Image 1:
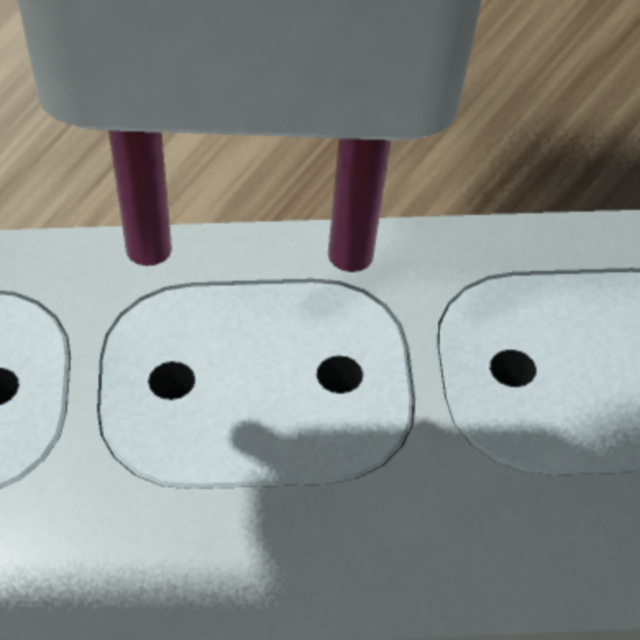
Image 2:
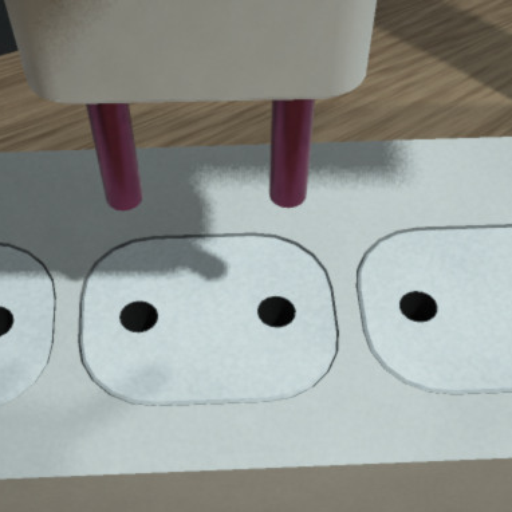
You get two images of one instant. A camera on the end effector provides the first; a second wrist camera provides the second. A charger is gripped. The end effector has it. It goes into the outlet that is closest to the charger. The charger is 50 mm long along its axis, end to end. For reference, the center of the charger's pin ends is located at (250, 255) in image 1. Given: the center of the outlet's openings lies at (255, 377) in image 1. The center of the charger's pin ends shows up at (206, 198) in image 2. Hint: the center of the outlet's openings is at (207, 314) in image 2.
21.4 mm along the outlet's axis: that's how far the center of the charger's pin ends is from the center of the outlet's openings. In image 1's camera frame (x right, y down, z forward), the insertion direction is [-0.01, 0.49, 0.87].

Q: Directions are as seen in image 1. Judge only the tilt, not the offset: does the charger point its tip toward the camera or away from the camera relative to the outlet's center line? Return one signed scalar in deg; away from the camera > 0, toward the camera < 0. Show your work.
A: Tip at (250, 255)
20 mm back along its center line: (250, 76)
If it were straight, that would be at (241, 77)
The difference has a component of 1.1 px away from the camera
At about 8.67 px/mm, that's 1.1 / 8.67 = 0.1 mm
Its back end leans asin(0.1 / 20) = 0° that way
Final answer: 0

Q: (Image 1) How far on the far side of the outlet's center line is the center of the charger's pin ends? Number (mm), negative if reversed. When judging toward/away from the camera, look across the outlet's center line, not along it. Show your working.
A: Image 1: tip at (250, 255), outlet at (255, 377)
Image 2: tip at (206, 198), outlet at (207, 314)
Let g be the gap along the axis, d the offset away from image 1's camera, and s the offset to the right in image 1
s ≈ 0.0 mm
In image 1 it looks 11.5 mm out along the axis: 0.58 g + 0.81 d = 11.5
In image 2 it looks 13.5 mm out along the axis: 0.58 g - 0.81 d - 0.03 s = 13.5
Solving: g = 21.6 mm, d = -1.2 mm
Final answer: -1.2

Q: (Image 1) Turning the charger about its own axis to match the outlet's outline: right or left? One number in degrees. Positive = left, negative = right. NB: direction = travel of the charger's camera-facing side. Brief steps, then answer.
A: Across its tip, its midline runs from (126, 251) to (372, 259)
Matched to the outlet, that would run from (126, 256) to (371, 254)
So it's rolled about 3° left
Final answer: -3

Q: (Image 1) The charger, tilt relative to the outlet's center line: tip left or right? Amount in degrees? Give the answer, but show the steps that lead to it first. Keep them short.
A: Tip at (250, 255)
20 mm back along its center line: (250, 76)
If it were straight, that would be at (241, 77)
The difference has a component of 8.9 px right
At about 12.86 px/mm, that's 8.9 / 12.86 = 0.7 mm
Its back end leans asin(0.7 / 20) = 2° that way, so its tip points left
Final answer: left, 2°
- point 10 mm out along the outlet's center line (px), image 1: (253, 321)
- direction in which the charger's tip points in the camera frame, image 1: [-0.04, 0.50, 0.87]
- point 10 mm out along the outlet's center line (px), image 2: (207, 268)
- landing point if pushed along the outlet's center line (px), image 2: (207, 306)
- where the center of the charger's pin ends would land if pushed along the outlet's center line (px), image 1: (256, 386)
